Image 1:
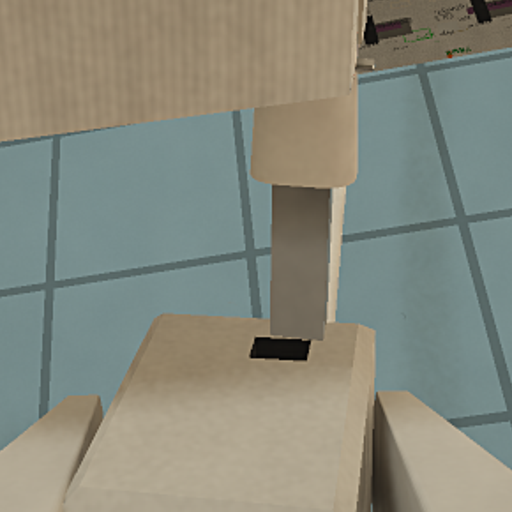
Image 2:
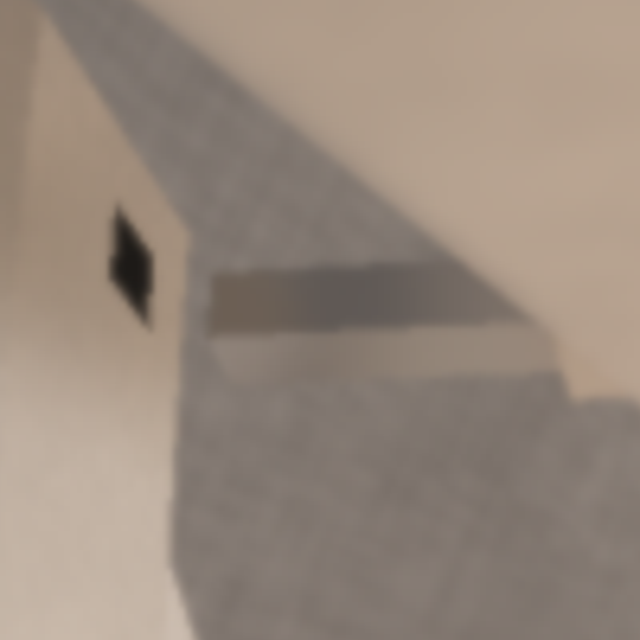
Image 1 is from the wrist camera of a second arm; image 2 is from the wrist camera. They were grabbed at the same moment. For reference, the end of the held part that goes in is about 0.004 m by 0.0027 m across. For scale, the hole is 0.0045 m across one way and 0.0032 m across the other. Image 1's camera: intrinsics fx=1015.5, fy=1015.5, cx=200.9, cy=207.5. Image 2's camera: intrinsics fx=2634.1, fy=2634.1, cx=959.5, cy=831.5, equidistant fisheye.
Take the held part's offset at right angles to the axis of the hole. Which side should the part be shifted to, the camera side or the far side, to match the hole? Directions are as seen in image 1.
The far side, 2 mm.
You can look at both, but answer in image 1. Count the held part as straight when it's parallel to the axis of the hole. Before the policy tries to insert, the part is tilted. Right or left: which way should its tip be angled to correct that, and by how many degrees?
Right, 3 degrees
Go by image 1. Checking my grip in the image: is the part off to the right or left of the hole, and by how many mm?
Right, 1 mm
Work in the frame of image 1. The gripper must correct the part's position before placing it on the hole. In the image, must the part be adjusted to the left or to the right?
To the left
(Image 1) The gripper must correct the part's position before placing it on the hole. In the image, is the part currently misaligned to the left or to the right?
To the right
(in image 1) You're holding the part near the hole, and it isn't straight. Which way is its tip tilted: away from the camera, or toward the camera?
away
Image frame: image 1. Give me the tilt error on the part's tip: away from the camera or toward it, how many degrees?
Away from the camera, 3°
